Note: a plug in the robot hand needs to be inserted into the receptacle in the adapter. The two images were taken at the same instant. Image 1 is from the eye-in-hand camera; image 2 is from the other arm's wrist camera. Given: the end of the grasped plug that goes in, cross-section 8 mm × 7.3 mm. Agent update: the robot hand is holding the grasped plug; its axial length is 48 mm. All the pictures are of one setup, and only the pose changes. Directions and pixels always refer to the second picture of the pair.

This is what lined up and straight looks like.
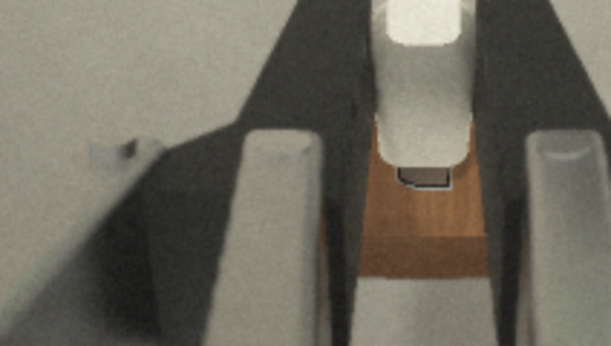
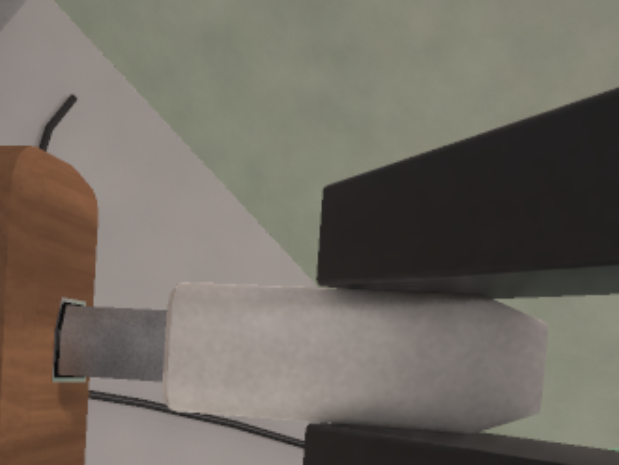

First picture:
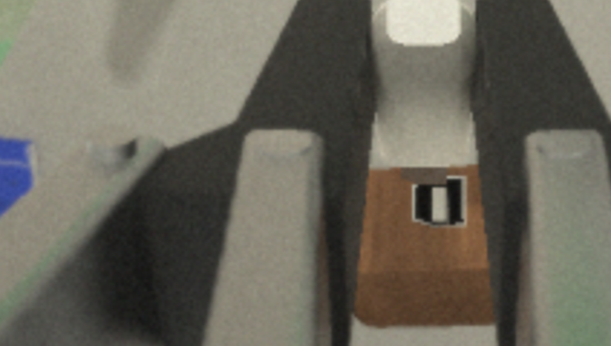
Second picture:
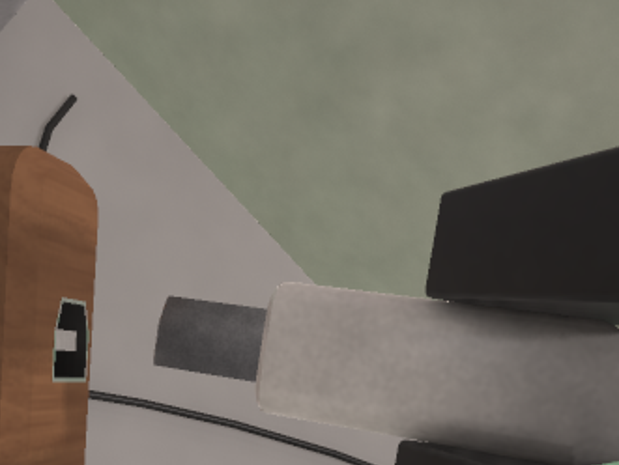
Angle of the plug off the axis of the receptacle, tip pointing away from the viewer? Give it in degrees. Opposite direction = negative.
8
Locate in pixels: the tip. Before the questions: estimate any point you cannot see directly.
(172, 331)
